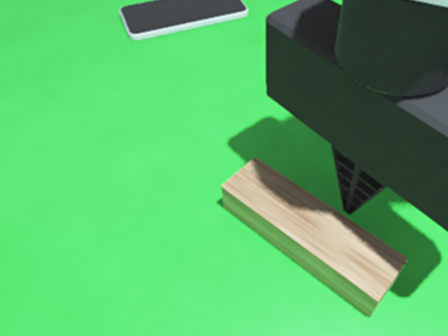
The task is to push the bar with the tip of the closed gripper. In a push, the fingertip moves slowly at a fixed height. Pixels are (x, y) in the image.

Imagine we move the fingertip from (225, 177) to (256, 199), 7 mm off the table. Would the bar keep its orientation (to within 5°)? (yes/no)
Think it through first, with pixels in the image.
In the image, it goes mostly right.
The center of mass is at (307, 230). Projected to the push's height, it's at (306, 235).
The push's line passes through the center of mass.
Pushing right, through the center of mass, slides it with almost no turn.
Answer: yes
